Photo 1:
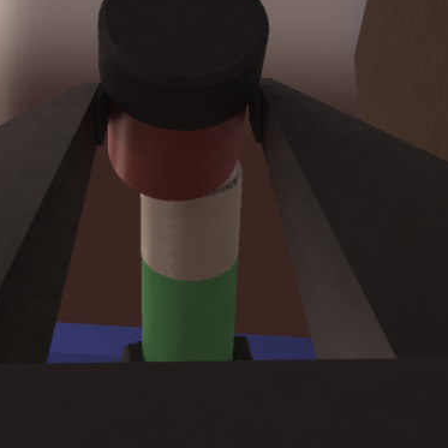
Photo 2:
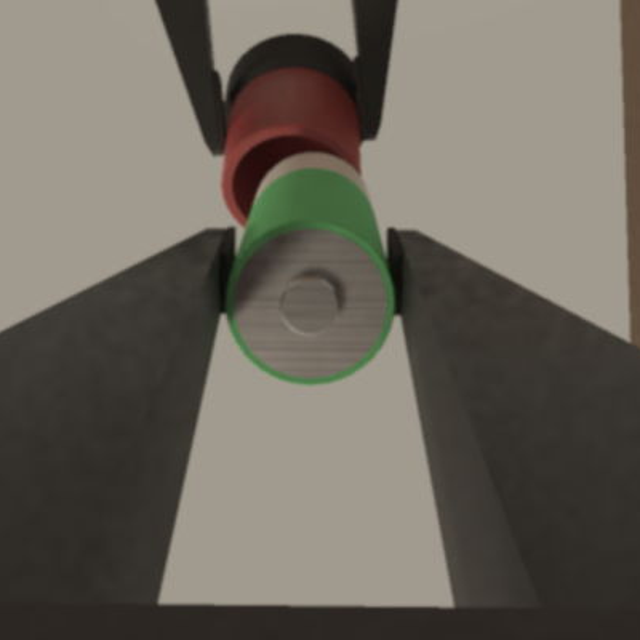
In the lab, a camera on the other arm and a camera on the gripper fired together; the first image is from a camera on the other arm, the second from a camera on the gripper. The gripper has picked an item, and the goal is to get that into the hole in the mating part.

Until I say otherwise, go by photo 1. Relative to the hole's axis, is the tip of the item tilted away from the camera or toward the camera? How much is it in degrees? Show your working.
Tip at [191, 167]
50 mm back along its center line: [187, 350]
If it were straight, that would be at [178, 282]
The difference has a component of 73.7 px toward the camera
At about 3.86 px/mm, that's 73.7 / 3.86 = 19.1 mm
Its back end leans asin(19.1 / 50) = 22° that way, so its tip points away from the camera
=> Away, 22 deg

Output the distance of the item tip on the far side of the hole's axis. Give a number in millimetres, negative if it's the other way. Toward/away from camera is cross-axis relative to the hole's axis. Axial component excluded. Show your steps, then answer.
Photo 1: tip at [191, 167], hole at [173, 147]
Photo 2: tip at [313, 210], hole at [291, 187]
Let g be the gap along the axis, d the offset away from photo 1's camera, and s the offset to the right in photo 1
s ≈ 4.0 mm
In photo 1 it looks 3.9 mm out along the axis: 0.59 g - 0.81 d + 0.02 s = 3.9
In photo 2 it looks 4.0 mm out along the axis: 0.52 g + 0.83 d - 0.19 s = 4.0
Solving: g = 7.7 mm, d = 0.9 mm
=> +0.9

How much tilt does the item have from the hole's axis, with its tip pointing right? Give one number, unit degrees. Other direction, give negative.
-4

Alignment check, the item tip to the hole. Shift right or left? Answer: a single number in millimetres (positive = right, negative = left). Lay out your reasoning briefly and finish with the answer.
Tip at [191, 167], hole at [173, 147]
Gap along the axis ≈ 7.7 mm
Pushed straight in, it lands at [193, 145]
Its miss has a component of 20.2 px right
Scale that way ≈ 5.01 px/mm
Offset = 20.2 / 5.01 = 4.0 mm
=> -4.0
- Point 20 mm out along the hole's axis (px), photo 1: [168, 201]
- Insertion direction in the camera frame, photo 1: [0.04, -0.64, -0.77]
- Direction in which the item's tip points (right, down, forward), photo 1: [0.00, -0.88, -0.47]
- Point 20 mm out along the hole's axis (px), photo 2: [288, 248]
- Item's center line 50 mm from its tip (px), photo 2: [311, 269]
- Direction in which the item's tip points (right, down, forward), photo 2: [0.01, -0.18, 0.98]
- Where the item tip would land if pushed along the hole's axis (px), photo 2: [313, 188]
